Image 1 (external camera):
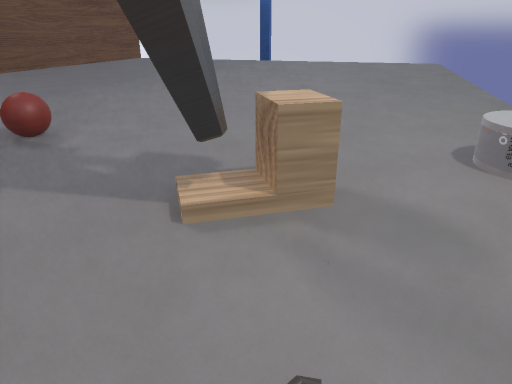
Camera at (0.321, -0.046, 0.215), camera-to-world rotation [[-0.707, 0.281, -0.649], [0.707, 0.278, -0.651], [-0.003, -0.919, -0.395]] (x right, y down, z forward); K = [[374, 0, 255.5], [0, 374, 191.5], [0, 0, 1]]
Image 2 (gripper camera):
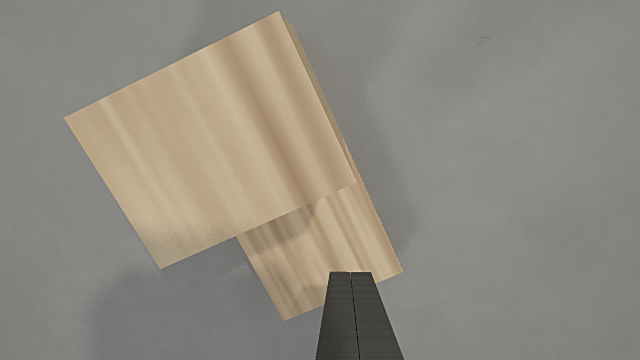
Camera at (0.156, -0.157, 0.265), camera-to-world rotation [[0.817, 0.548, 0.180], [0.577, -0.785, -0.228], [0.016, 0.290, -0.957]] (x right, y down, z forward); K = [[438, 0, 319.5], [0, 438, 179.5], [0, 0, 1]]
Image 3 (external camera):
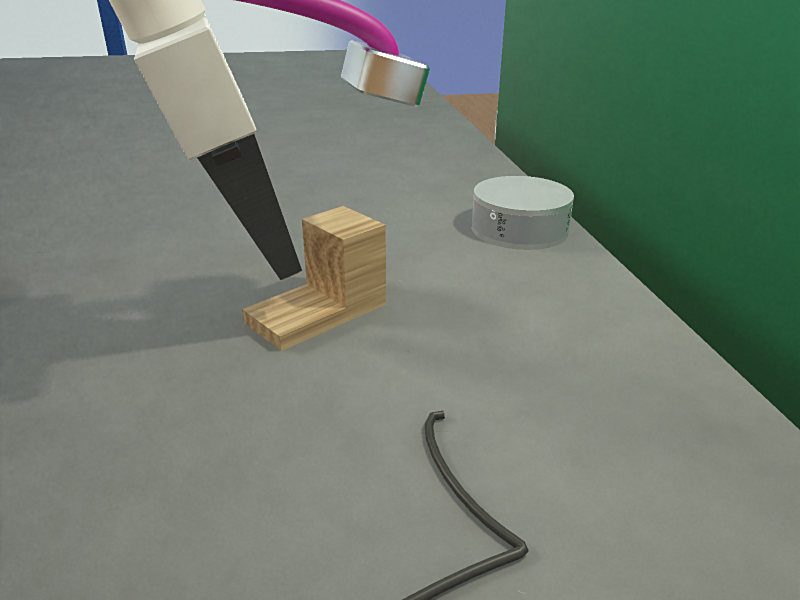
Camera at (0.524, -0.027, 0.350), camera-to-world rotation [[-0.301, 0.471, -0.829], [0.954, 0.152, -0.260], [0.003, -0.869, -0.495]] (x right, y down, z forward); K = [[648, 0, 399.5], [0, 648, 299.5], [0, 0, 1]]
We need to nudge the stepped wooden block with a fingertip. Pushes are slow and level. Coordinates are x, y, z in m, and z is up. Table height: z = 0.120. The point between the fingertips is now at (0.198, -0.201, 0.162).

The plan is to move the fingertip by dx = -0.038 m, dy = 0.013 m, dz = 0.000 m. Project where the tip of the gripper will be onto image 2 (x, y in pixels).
(254, 170)

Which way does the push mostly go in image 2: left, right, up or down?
up

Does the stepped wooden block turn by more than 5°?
No
